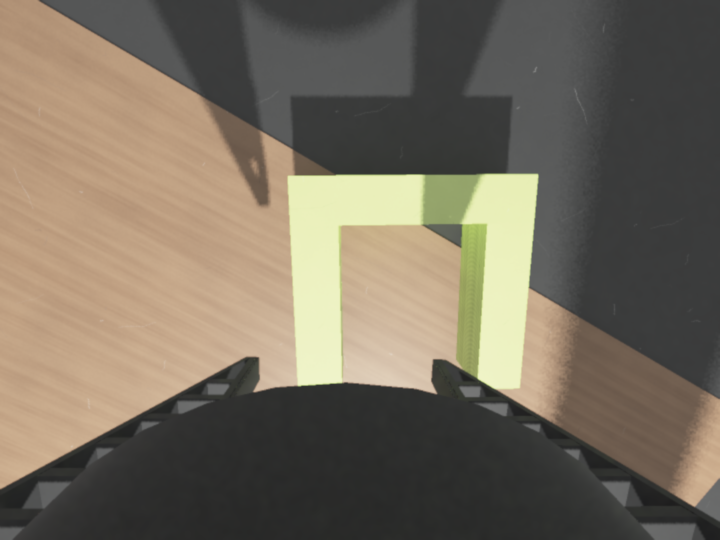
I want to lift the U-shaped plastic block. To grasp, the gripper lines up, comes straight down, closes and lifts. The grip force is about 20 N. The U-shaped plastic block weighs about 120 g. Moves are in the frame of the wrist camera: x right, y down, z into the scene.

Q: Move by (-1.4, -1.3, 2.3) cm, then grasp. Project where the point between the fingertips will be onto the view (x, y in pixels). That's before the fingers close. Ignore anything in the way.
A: (315, 322)

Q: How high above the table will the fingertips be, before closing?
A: 2.4 cm

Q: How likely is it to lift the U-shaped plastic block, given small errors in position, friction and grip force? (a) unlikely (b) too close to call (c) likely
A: c

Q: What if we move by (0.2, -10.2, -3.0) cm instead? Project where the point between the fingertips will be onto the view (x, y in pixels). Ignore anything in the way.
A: (348, 16)

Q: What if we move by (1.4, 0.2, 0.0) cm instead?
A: (384, 375)

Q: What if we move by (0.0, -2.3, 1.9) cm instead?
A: (348, 299)

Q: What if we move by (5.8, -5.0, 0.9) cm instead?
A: (500, 230)
